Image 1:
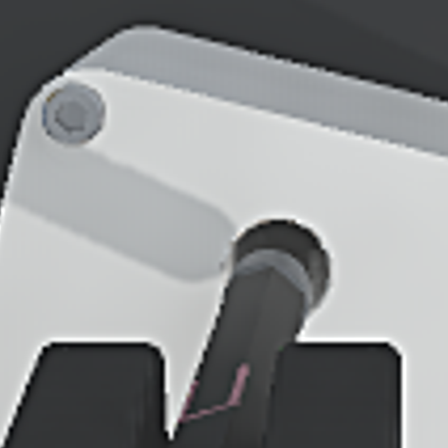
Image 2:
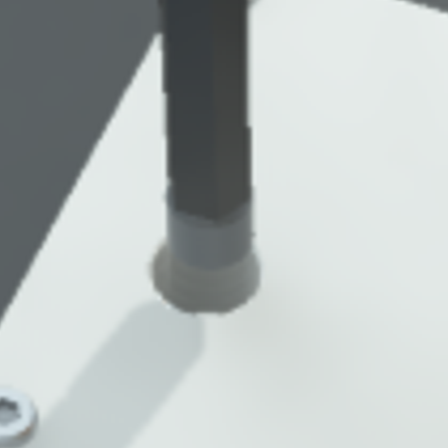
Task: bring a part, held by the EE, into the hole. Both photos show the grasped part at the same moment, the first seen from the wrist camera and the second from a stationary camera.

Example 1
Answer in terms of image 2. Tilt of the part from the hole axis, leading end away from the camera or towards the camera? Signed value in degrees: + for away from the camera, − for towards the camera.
-2
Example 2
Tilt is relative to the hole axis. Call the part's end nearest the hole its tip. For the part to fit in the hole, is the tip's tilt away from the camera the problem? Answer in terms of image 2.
No
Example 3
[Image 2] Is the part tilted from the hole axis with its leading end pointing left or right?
Right
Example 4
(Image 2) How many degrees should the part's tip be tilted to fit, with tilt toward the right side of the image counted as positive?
-2°
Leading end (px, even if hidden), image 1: [269, 289]
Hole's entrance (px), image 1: [277, 272]
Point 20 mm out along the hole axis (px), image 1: [260, 323]
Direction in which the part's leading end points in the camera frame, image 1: [-0.04, 0.00, 1.00]
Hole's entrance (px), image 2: [205, 269]
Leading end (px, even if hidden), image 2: [211, 242]
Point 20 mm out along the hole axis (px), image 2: [209, 152]
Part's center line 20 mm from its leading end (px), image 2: [207, 116]
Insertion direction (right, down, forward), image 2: [0.00, 0.65, 0.76]
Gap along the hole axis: 5.5 mm
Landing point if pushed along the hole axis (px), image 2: [210, 273]
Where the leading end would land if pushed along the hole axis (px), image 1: [273, 276]
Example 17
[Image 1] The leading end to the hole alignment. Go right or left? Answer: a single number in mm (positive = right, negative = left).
0.2
